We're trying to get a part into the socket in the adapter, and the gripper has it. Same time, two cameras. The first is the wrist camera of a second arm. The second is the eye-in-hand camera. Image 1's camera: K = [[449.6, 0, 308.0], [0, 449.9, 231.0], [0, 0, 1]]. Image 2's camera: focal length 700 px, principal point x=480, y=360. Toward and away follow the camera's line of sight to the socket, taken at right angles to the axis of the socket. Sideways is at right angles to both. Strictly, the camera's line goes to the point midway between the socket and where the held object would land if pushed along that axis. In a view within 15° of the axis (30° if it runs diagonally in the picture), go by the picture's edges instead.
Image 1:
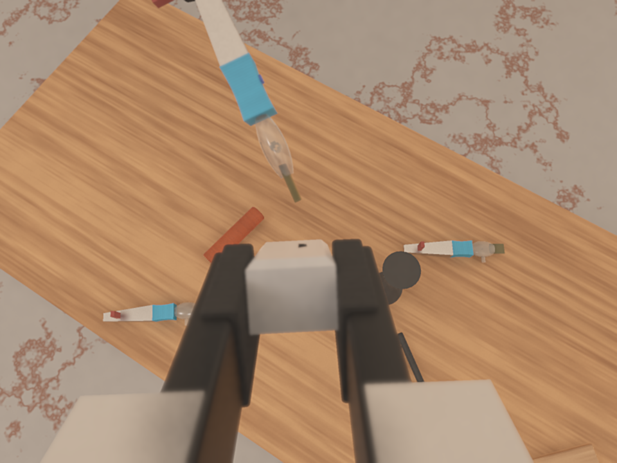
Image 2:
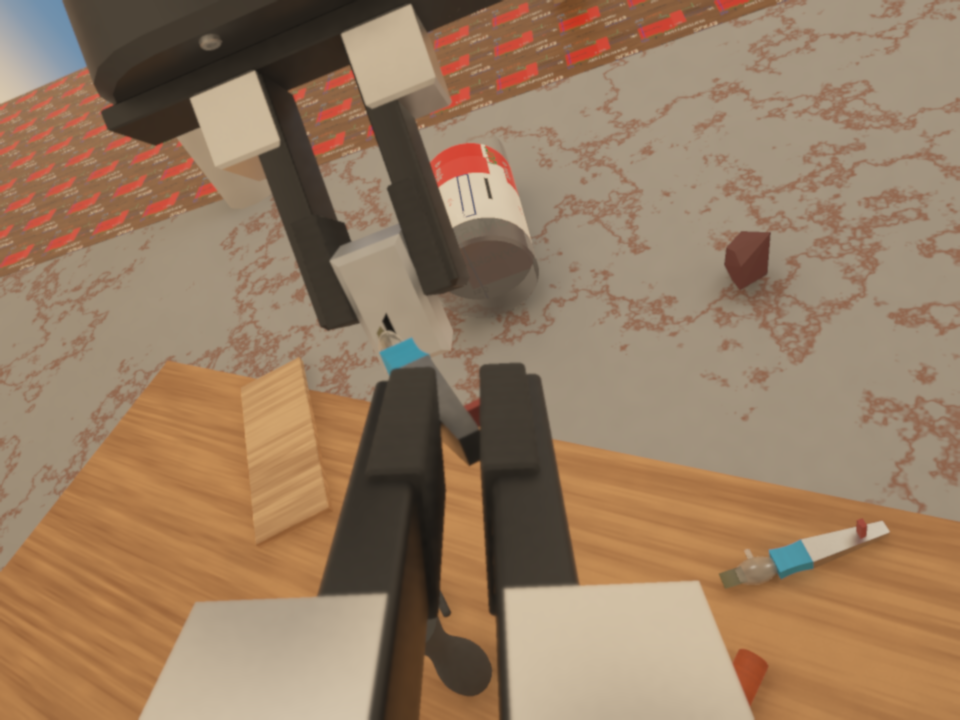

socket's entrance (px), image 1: x=302, y=245
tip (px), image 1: x=298, y=200
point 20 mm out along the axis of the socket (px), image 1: x=298, y=168
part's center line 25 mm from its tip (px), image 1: x=257, y=109
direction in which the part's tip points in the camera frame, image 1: [0.41, 0.91, 0.09]
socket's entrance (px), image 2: x=389, y=327
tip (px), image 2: x=382, y=339
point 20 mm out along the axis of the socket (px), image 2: x=378, y=359
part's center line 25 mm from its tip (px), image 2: x=406, y=368
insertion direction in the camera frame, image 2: [0.01, -0.41, 0.91]
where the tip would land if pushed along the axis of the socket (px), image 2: x=388, y=322
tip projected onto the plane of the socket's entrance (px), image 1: x=301, y=246

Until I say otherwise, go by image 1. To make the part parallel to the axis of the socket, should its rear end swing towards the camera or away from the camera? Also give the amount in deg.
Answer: 1° towards

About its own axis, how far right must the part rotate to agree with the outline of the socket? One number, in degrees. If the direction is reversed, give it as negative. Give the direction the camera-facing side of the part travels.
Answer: 3

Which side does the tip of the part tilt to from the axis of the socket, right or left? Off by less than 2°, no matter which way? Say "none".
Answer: right

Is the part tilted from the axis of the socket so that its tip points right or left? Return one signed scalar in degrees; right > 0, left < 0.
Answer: 21

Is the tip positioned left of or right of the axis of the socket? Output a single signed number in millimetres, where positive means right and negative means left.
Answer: -0.4

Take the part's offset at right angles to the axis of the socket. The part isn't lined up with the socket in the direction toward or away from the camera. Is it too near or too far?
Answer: Too near

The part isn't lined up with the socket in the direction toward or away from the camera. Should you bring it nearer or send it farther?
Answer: Farther
